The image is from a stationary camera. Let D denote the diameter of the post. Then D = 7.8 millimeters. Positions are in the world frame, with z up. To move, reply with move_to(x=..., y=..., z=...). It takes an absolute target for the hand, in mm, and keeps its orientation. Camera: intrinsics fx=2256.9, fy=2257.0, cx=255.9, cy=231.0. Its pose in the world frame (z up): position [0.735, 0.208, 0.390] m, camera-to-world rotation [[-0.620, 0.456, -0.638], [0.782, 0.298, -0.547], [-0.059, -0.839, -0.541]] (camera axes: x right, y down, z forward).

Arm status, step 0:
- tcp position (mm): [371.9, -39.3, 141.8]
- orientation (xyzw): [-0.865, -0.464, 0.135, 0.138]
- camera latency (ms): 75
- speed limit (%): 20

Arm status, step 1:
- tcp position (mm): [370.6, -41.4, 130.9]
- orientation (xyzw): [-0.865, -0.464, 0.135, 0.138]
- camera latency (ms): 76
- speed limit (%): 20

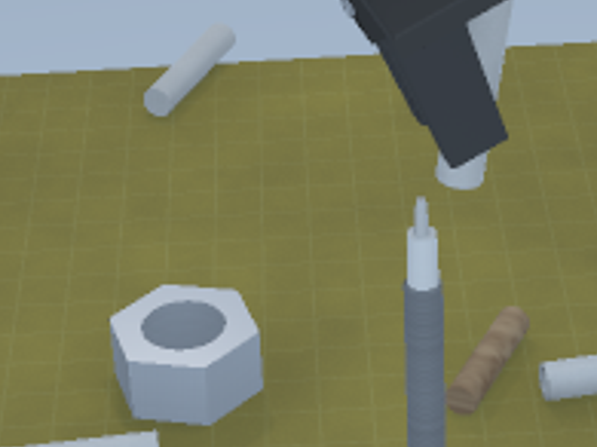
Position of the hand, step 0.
[371.9, -39.3, 141.8]
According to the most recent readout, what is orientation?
[-0.865, -0.464, 0.135, 0.138]
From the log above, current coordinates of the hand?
[370.6, -41.4, 130.9]
